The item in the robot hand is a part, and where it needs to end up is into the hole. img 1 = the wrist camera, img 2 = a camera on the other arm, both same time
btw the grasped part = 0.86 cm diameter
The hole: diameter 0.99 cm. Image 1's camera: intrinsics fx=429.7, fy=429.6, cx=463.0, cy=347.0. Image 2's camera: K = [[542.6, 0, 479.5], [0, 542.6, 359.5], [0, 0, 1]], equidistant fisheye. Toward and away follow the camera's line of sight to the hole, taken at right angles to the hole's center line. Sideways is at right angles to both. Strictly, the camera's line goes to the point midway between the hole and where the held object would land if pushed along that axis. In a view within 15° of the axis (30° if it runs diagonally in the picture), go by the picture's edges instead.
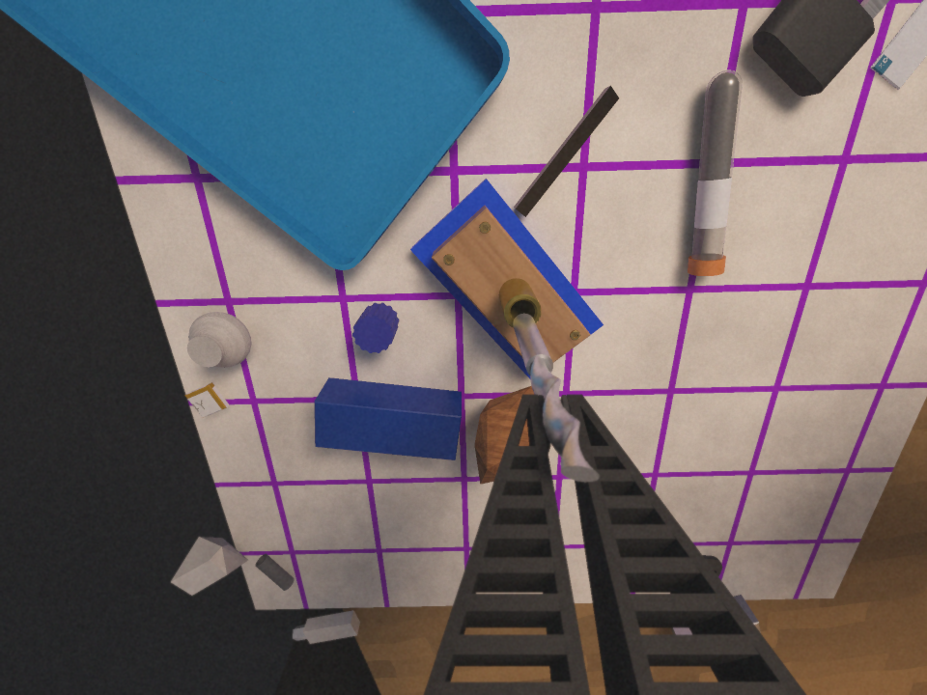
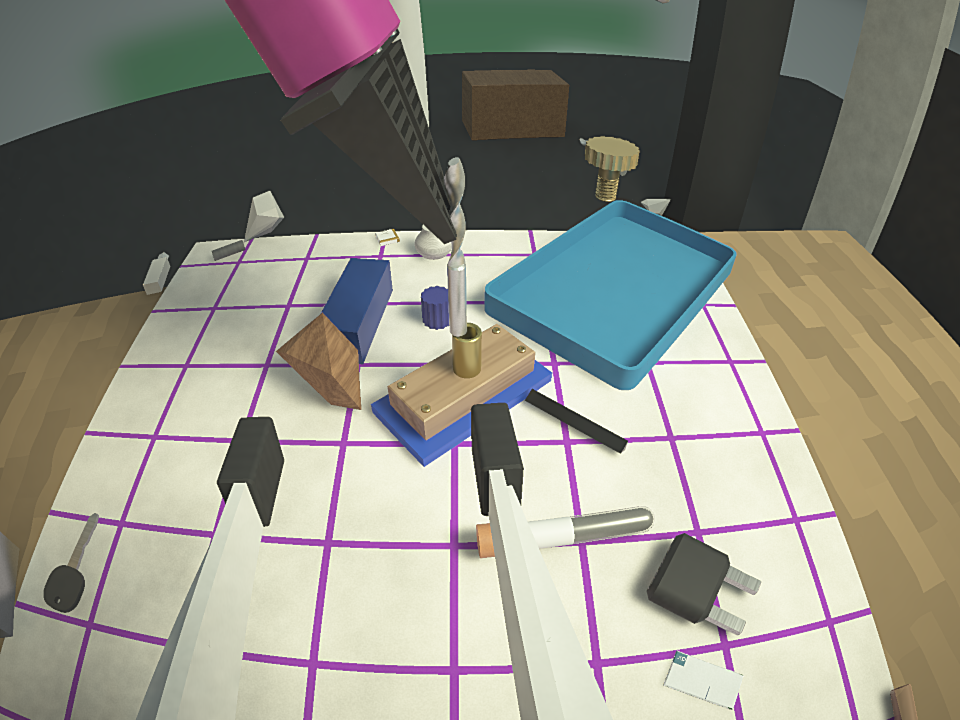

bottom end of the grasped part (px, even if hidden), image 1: [523, 322]
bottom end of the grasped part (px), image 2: [458, 331]
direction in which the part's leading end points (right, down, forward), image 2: [-0.01, 0.71, 0.70]
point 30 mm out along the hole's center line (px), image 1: [534, 342]
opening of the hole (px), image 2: [466, 331]
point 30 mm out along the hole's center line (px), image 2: [466, 282]
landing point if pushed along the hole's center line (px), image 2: [458, 332]
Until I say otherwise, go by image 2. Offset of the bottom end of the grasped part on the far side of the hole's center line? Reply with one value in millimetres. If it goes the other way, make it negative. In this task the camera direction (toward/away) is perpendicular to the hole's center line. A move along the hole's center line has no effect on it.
-0.3
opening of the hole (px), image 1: [522, 312]
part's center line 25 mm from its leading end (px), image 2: [457, 291]
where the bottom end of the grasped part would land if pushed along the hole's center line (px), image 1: [523, 322]
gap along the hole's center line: 0.2 mm
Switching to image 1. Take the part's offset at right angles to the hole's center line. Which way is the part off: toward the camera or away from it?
Away from the camera, 4.0 mm.
